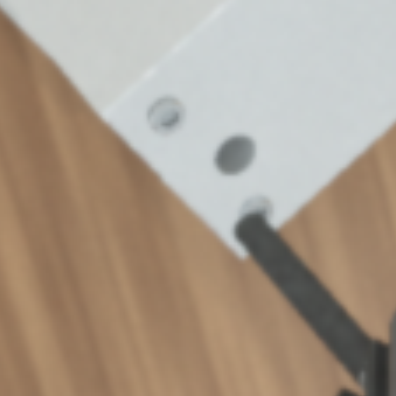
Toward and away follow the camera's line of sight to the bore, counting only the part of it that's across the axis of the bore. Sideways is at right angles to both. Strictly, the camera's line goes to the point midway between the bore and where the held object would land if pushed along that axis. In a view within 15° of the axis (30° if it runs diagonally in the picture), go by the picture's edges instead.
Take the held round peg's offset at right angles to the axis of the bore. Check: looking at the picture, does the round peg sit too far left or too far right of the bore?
Too far left
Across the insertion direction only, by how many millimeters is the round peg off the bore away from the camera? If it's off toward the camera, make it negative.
-3.6 mm
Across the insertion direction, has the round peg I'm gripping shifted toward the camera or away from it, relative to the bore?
It has shifted toward the camera.
